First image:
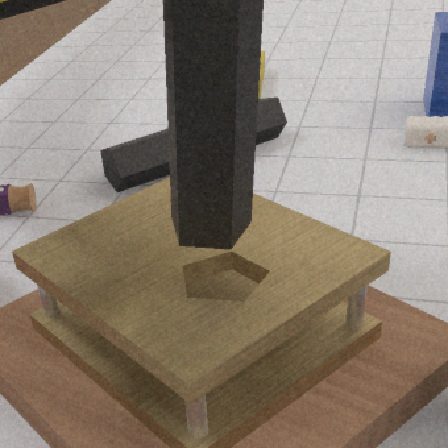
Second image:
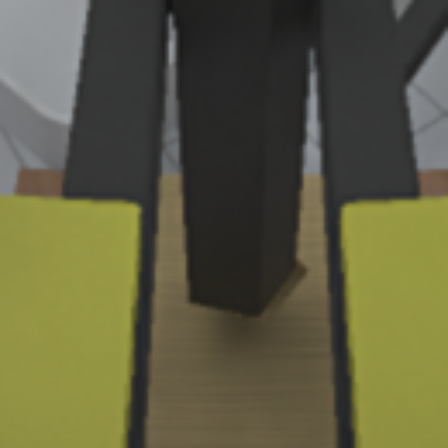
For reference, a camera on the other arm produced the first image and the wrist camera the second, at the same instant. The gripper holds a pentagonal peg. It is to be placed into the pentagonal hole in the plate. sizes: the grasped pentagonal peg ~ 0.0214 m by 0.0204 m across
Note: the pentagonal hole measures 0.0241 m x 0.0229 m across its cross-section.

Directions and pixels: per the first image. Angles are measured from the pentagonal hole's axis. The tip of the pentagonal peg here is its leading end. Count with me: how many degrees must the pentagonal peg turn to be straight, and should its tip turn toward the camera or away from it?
4 degrees, toward the camera.
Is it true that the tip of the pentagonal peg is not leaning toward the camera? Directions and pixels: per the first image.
Yes
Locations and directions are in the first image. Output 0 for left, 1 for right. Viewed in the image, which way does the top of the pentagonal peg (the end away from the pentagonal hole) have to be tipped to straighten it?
0
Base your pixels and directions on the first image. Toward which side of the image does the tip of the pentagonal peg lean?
Left
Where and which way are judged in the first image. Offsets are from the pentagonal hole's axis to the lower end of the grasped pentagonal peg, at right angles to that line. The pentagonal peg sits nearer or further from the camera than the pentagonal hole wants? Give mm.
Further, 6.1 mm.
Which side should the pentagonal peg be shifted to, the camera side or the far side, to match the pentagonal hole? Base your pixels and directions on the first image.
The camera side, 6.1 mm.
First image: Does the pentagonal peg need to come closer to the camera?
Yes.
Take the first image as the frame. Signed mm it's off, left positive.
2.8 mm
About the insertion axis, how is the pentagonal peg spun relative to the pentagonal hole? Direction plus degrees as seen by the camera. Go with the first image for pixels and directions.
CCW 4°
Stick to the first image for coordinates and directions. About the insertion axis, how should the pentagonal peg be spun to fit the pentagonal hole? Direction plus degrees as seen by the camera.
CW 4°
